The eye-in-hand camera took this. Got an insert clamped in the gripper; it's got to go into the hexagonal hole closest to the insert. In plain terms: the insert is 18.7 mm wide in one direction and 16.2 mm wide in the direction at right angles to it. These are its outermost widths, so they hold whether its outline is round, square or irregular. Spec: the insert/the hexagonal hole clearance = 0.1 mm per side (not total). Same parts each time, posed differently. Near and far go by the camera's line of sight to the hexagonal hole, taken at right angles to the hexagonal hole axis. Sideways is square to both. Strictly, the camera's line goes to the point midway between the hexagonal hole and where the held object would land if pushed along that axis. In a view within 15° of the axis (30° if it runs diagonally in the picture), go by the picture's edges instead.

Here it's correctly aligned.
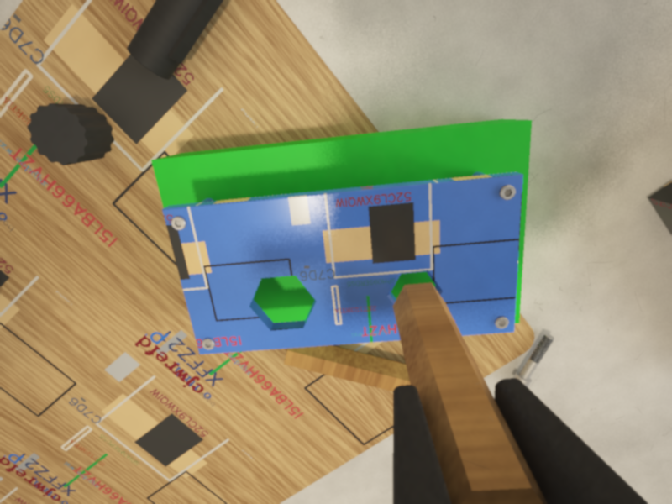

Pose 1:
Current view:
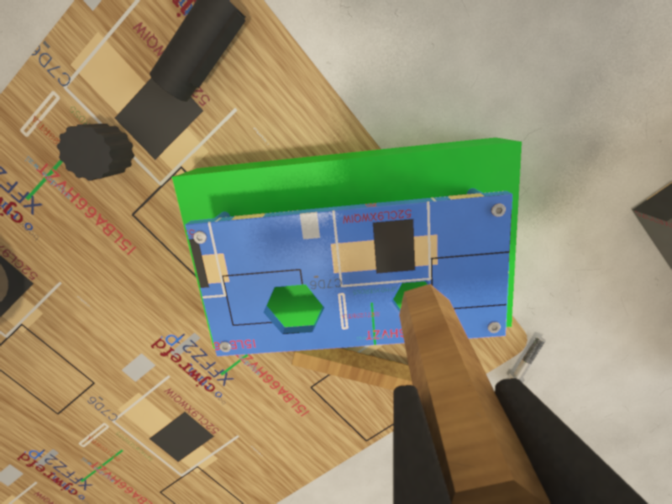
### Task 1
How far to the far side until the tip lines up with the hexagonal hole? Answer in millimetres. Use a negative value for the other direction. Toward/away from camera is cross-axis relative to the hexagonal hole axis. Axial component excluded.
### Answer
7.4
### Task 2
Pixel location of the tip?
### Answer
(423, 307)
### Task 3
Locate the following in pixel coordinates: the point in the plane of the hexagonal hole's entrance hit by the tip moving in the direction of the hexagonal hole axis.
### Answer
(414, 283)

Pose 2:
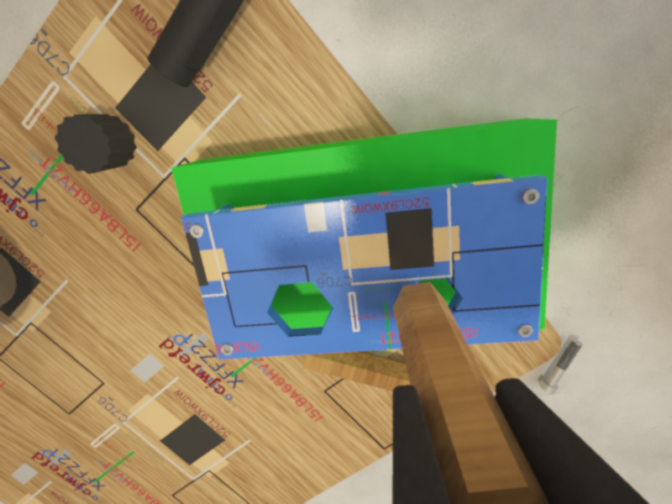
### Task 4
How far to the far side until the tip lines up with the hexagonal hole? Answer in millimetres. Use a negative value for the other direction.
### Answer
3.0
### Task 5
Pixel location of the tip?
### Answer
(418, 304)
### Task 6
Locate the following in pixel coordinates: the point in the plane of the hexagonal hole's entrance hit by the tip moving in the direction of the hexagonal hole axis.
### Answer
(417, 297)

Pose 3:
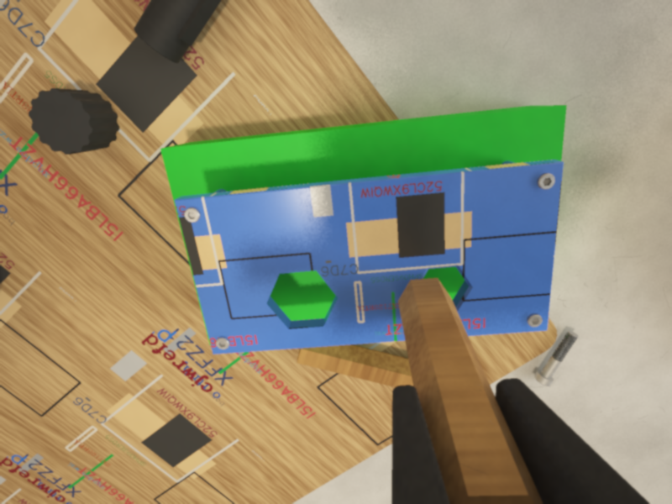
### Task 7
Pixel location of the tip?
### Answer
(424, 299)
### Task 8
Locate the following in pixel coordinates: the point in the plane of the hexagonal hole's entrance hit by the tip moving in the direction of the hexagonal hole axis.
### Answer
(423, 297)

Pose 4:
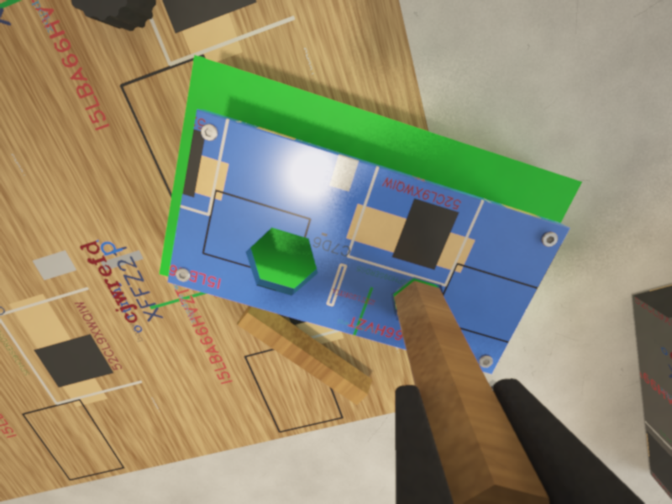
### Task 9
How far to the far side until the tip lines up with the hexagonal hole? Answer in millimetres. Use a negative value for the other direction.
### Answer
-0.1
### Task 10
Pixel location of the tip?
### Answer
(418, 304)
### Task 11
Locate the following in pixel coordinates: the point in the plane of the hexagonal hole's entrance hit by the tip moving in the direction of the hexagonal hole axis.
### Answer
(418, 302)

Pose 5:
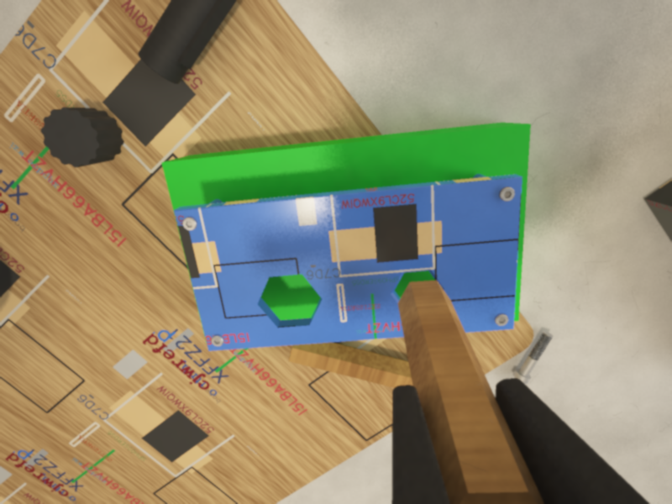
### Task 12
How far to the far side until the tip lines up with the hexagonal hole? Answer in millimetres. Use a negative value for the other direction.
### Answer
2.5
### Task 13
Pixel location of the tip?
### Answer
(423, 301)
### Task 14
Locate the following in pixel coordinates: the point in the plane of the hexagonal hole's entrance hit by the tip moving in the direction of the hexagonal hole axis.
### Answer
(417, 285)
